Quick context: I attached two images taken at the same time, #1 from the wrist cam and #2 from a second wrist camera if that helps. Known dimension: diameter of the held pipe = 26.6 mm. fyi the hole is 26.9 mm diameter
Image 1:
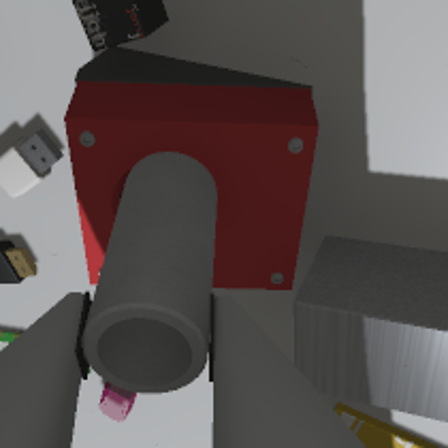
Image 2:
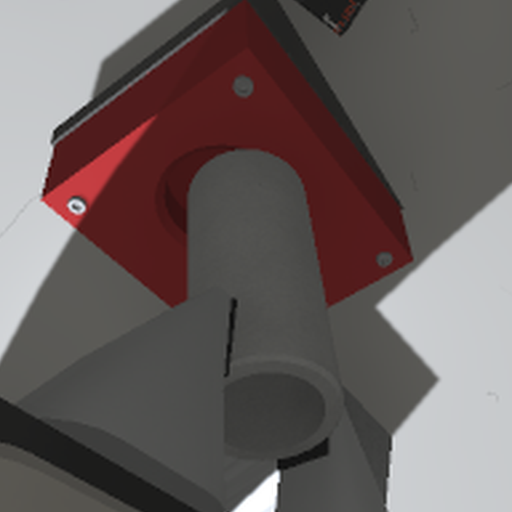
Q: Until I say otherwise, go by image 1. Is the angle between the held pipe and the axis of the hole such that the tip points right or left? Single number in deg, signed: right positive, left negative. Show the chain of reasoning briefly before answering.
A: Tip at [171, 195]
50 mm back along its center line: [152, 307]
If it were straight, that would be at [159, 316]
The difference has a component of 7.7 px left
At about 4.38 px/mm, that's 7.7 / 4.38 = 1.8 mm
Its rear end leans asin(1.8 / 50) = 2° that way, so its tip points right
Final answer: 2
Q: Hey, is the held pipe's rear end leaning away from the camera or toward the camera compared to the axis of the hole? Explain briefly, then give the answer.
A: If it were straight, the held pipe would be seen about 33° from end-on
It's seen about 30° from end-on
Its rear end leans 33 - 30 = 3° toward the camera, so its tip points away from the camera
Final answer: Toward
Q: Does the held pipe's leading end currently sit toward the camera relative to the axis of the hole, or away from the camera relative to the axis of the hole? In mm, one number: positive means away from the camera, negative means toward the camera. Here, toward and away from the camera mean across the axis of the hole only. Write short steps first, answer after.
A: Image 1: tip at [171, 195], hole at [164, 207]
Image 2: tip at [247, 203], hole at [224, 205]
Let g be the gap along the axis, d the offset away from image 1's camera, and s the offset to the right in image 1
s ≈ 1.5 mm
In image 1 it looks -3.7 mm out along the axis: 0.57 g + 0.82 d - 0.01 s = -3.7
In image 2 it looks 5.2 mm across the axis (right is positive): -0.84 d + 0.55 s = 5.2
Solving: g = 1.0 mm, d = -5.2 mm
Final answer: -5.2
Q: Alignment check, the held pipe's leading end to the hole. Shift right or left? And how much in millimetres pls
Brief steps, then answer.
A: Tip at [171, 195], hole at [164, 207]
Gap along the axis ≈ 1.0 mm
Pushed straight in, it lands at [171, 193]
Its miss has a component of 5.3 px right
Scale that way ≈ 3.44 px/mm
Offset = 5.3 / 3.44 = 1.5 mm
Final answer: 1.5 mm left
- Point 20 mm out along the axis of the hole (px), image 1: [159, 250]
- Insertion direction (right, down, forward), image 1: [0.01, -0.73, 0.69]
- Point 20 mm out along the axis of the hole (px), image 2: [224, 262]
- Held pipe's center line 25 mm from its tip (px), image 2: [253, 269]
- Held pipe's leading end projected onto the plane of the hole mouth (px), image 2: [247, 200]
